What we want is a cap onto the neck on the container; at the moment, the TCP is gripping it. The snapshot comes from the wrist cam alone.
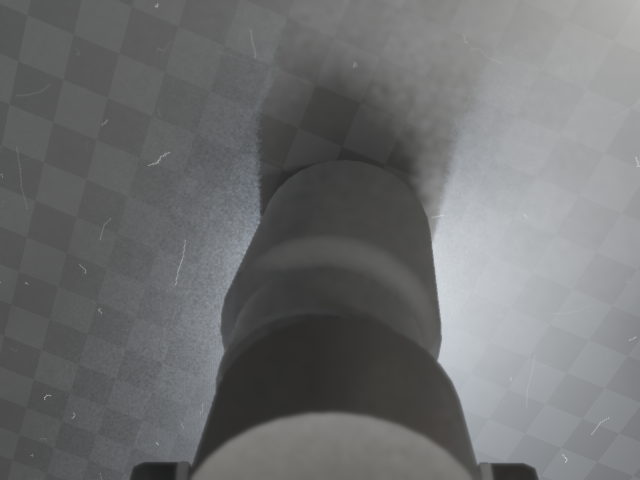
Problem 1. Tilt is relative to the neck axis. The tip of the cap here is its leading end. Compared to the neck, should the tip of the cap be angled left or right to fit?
Right.

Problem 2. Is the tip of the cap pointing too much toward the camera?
No

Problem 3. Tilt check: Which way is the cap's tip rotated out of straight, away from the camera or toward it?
The tip is rotated 4° away from the camera.

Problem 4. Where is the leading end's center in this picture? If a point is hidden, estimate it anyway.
(336, 430)

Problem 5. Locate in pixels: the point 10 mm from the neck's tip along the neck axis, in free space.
(312, 439)

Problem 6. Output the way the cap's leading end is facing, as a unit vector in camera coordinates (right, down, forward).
[0.04, -0.35, 0.93]

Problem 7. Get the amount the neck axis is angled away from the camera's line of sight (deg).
38

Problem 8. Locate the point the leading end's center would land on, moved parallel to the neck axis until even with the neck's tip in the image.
(339, 405)

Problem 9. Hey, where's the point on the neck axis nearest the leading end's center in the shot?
(314, 427)
